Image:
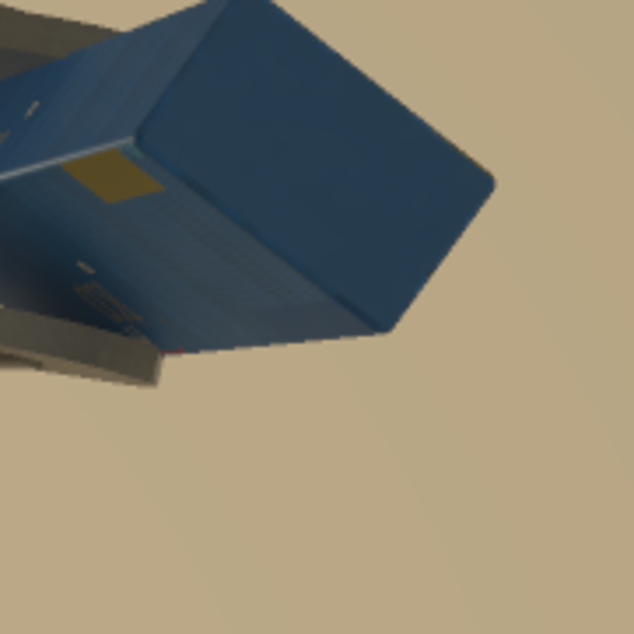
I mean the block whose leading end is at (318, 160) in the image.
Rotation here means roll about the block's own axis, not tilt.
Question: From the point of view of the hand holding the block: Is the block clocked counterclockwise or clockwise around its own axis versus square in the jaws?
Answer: Counterclockwise

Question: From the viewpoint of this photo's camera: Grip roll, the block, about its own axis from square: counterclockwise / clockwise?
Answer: Clockwise
